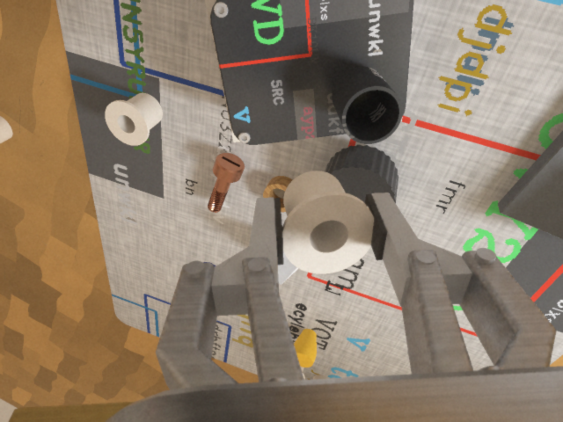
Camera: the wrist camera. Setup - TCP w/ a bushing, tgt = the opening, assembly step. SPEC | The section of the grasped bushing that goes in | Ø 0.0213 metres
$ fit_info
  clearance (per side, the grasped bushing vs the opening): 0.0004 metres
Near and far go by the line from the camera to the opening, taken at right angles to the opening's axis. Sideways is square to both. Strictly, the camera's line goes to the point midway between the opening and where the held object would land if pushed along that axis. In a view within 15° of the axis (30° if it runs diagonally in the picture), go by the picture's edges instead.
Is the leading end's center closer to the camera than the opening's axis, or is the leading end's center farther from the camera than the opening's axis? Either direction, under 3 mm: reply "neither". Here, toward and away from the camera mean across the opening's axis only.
neither
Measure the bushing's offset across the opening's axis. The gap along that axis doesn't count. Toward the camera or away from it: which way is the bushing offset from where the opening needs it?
Away
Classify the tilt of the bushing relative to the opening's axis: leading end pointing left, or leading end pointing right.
Left
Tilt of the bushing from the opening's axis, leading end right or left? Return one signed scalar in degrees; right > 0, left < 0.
-6
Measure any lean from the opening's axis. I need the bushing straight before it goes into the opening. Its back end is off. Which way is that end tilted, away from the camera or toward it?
Toward the camera.
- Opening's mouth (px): (372, 116)
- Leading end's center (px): (313, 198)
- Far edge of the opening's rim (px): (379, 138)
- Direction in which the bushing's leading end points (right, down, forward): [-0.13, -0.52, 0.85]
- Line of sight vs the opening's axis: 27°
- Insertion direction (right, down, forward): [-0.05, -0.58, 0.81]
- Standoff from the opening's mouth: 37.3 mm
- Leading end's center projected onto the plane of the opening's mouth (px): (303, 150)
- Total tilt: 6°
